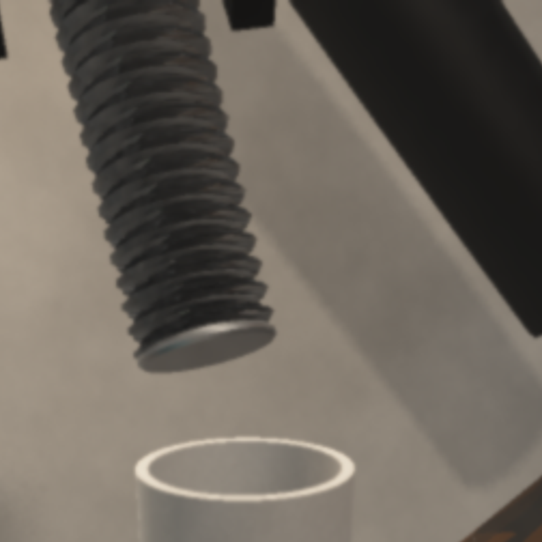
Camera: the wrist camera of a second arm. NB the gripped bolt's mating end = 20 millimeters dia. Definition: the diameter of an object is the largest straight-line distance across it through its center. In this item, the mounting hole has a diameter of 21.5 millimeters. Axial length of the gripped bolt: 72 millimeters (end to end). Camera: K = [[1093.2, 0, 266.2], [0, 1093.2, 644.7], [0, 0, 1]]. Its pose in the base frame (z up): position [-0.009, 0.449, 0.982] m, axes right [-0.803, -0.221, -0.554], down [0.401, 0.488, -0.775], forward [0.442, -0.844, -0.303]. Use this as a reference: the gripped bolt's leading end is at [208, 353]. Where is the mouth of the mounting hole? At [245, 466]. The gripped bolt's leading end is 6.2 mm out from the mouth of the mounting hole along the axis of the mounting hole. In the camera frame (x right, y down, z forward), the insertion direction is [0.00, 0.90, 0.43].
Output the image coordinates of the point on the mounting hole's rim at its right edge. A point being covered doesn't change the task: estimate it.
[341, 465]

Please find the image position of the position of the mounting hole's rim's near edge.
[247, 495]

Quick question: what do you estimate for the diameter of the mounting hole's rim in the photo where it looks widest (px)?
194

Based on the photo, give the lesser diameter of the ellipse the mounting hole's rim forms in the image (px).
55

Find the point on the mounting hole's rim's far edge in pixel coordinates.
[243, 440]

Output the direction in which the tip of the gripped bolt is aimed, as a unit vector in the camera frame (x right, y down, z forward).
[0.23, 0.97, 0.07]

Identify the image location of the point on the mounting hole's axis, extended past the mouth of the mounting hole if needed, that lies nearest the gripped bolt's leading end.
[244, 410]

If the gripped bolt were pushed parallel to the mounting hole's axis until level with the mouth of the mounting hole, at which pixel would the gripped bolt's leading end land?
[209, 399]

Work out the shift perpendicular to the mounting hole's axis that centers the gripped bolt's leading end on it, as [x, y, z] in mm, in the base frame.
[-11.7, 30.1, -4.9]

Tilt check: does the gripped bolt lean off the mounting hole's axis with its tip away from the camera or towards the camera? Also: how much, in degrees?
22° towards

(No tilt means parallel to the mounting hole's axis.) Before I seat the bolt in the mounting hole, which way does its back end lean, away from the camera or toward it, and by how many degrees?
Away from the camera, by 22 degrees.

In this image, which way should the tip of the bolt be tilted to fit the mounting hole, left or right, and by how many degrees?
Left, 13 degrees

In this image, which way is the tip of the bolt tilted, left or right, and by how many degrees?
Right, 13 degrees

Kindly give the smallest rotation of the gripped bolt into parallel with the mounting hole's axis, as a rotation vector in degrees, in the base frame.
[-14, -18, -11]

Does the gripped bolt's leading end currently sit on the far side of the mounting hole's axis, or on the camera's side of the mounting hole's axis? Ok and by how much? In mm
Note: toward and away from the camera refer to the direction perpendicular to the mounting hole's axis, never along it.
32.4 mm to the far side

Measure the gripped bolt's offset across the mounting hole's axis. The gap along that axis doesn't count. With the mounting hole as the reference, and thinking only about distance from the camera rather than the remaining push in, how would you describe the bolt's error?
Further from the camera than the target

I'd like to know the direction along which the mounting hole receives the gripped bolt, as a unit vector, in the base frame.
[0.55, 0.08, -0.83]
